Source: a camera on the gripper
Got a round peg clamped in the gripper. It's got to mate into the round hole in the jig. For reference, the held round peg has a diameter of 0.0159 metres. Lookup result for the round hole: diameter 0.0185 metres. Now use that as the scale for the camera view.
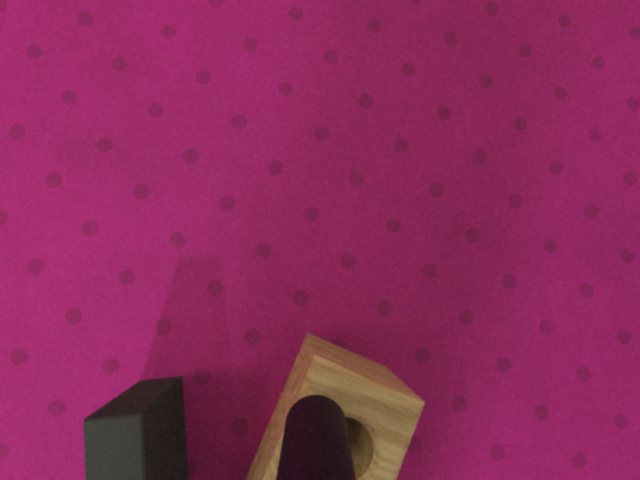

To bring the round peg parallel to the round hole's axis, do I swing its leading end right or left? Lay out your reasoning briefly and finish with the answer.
Leading end at (315, 421)
20 mm back along its center line: (315, 465)
If it were straight, that would be at (322, 455)
The difference has a component of 8.7 px left
At about 4.73 px/mm, that's 8.7 / 4.73 = 1.8 mm
Its rear end leans asin(1.8 / 20) = 5° that way, so its leading end points right
=> Left

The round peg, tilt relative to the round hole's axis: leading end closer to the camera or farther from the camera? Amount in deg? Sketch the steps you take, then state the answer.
If it were straight, the round peg would be seen about 20° from end-on
It's seen about 25° from end-on
Its rear end leans 25 - 20 = 5° farther from the camera, so its leading end points closer to the camera
=> Closer, 5°

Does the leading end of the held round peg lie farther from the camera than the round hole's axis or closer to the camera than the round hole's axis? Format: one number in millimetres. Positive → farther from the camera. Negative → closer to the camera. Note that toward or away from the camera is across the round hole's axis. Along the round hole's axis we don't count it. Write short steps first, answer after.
Leading end at (315, 421), round hole at (342, 452)
Gap along the axis ≈ 7.6 mm
Pushed straight in, it lands at (314, 411)
Its miss has a component of 47.3 px closer to the camera
Scale that way ≈ 3.66 px/mm
Offset = 47.3 / 3.66 = 12.9 mm
=> -12.9

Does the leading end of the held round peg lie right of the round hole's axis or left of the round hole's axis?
Left

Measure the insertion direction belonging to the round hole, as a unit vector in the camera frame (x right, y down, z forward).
[-0.07, 0.10, 0.99]

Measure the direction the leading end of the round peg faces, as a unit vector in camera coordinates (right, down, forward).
[0.00, 0.00, 1.00]

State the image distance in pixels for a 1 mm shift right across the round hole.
3.6
